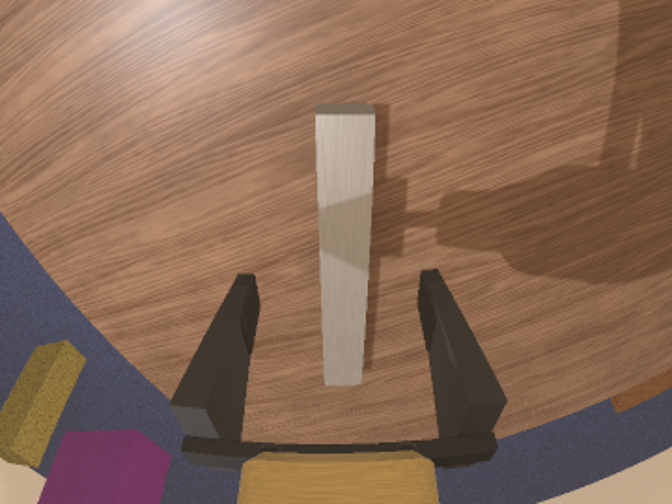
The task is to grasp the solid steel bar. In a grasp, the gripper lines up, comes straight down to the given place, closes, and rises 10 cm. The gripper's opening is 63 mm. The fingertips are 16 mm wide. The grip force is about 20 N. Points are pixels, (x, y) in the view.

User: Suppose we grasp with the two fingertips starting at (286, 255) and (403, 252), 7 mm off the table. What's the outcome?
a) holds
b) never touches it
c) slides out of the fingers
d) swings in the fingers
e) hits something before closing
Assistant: a
